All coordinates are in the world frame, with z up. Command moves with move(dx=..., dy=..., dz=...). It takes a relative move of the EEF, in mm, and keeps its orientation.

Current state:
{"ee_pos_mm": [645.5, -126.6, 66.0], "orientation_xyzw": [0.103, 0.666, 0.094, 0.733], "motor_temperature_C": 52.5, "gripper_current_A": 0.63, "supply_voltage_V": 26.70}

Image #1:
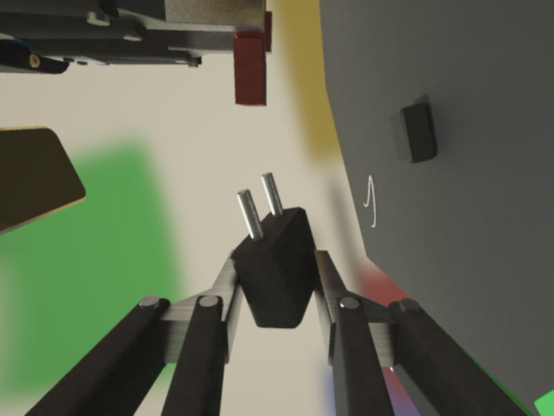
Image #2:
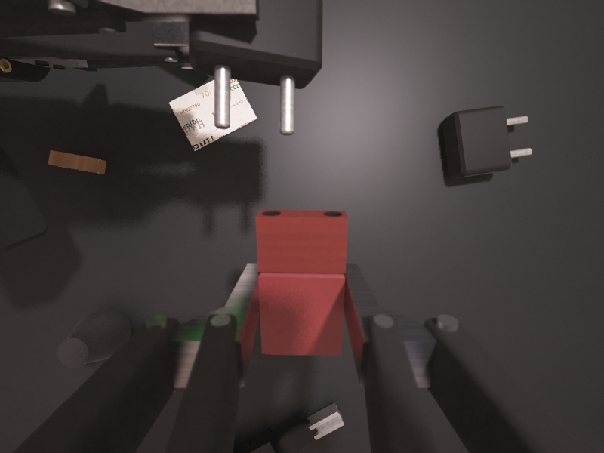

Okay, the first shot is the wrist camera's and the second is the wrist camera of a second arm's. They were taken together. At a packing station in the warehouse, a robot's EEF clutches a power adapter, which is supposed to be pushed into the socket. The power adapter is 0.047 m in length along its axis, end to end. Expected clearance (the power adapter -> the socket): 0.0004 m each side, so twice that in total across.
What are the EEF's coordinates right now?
[645.5, -126.6, 66.0]
